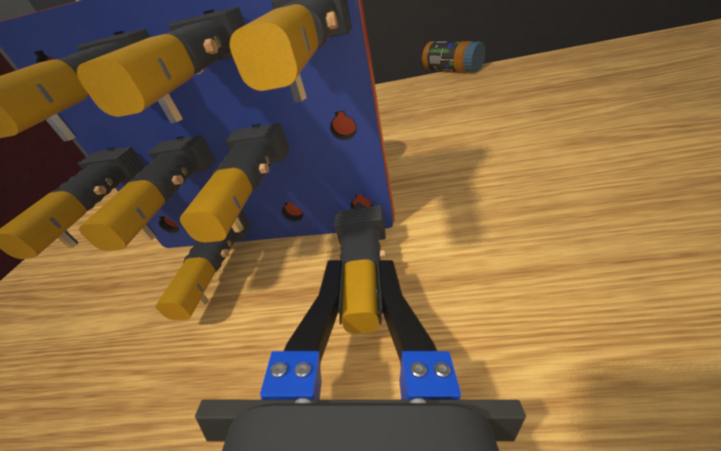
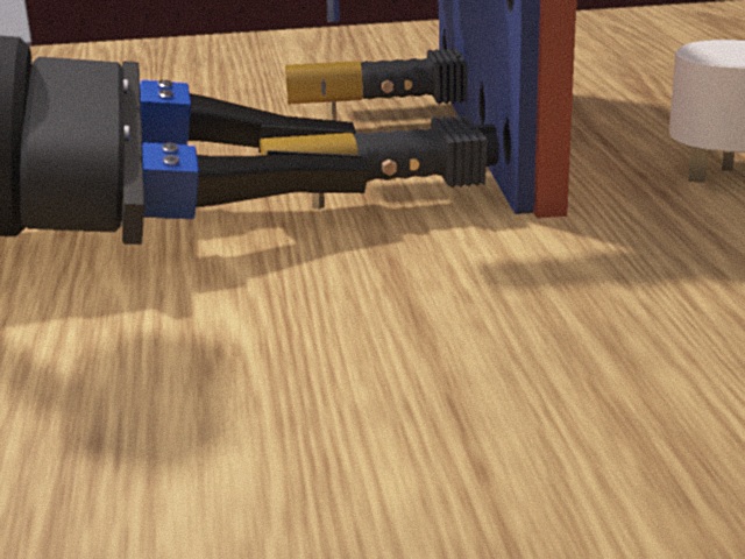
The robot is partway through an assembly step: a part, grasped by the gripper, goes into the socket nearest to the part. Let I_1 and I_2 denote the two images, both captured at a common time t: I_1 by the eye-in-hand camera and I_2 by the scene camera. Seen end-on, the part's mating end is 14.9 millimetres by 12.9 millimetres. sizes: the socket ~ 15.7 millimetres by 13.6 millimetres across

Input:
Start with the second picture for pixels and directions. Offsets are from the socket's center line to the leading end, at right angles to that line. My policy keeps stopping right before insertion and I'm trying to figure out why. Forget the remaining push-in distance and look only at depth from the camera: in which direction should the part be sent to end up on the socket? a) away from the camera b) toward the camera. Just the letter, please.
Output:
b
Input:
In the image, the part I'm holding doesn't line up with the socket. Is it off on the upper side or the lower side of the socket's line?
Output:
lower
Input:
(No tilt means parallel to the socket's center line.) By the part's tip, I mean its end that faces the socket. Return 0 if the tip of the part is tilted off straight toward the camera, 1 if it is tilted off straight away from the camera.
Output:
1
